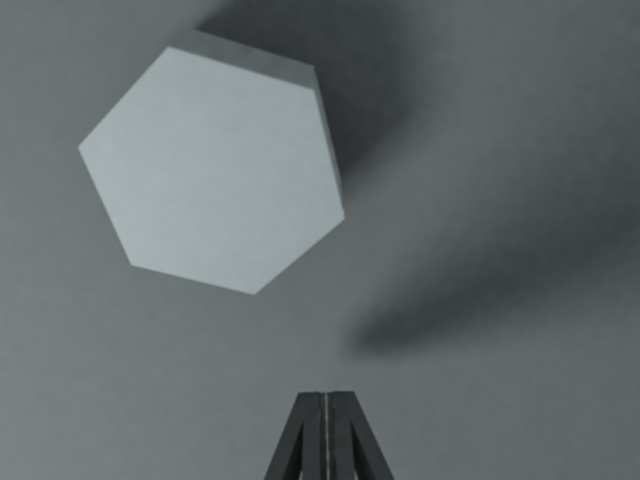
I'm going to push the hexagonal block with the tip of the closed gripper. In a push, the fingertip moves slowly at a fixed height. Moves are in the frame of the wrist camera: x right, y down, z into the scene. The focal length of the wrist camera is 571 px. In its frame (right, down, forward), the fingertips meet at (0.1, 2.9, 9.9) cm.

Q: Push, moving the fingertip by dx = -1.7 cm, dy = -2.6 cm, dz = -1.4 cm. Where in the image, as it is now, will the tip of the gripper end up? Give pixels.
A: (212, 260)

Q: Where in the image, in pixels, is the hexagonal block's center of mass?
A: (223, 164)

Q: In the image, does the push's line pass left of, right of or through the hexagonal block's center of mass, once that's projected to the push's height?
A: Left of it

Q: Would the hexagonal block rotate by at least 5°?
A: Yes

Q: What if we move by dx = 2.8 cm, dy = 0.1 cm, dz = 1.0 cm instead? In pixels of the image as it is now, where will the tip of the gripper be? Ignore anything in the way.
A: (470, 396)

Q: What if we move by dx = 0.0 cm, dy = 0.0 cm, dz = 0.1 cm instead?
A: (326, 403)
